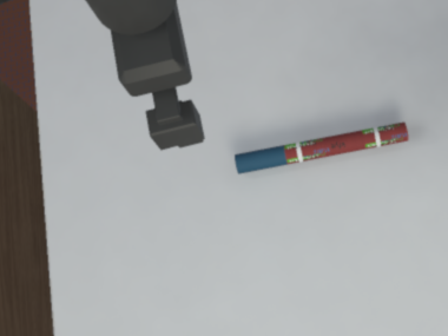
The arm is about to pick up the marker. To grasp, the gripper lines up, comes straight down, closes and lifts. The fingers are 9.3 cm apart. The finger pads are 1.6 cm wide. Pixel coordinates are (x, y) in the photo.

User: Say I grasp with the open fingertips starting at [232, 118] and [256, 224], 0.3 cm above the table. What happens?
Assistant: It's held firmly, and lifts cleanly.
